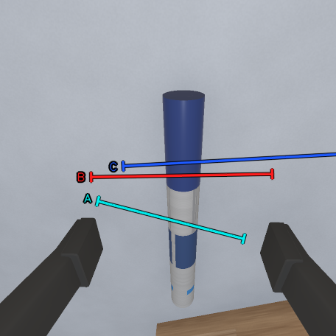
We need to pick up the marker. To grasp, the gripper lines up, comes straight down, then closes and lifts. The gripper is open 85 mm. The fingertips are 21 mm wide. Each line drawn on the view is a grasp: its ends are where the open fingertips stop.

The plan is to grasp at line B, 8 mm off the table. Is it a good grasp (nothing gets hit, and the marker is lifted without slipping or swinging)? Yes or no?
Yes
